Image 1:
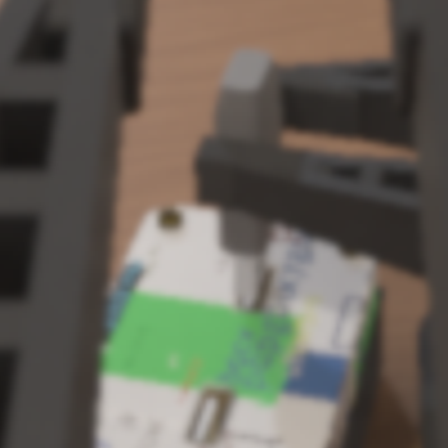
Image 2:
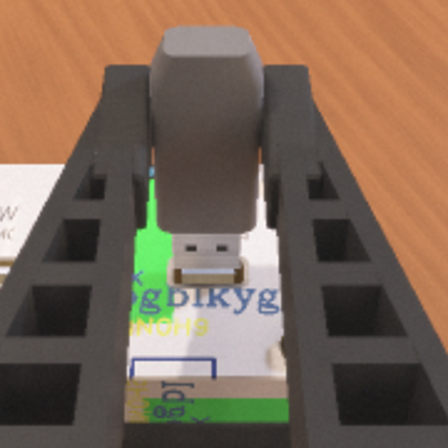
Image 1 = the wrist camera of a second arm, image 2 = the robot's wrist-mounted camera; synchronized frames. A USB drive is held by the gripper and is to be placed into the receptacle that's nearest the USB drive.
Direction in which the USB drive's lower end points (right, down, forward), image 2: [0.00, 0.79, 0.62]
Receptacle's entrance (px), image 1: [256, 286]
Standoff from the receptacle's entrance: 3 mm
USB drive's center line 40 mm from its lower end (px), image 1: [247, 110]

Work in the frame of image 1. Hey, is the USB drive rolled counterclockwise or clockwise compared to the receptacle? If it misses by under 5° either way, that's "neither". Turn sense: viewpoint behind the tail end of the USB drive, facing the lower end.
neither
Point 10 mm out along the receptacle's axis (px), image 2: [208, 234]
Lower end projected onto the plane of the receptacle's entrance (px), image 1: [252, 287]
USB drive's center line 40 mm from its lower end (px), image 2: [206, 88]
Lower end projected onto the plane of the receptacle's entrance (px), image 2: [206, 268]
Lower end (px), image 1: [252, 277]
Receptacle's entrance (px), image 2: [208, 271]
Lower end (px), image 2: [206, 259]
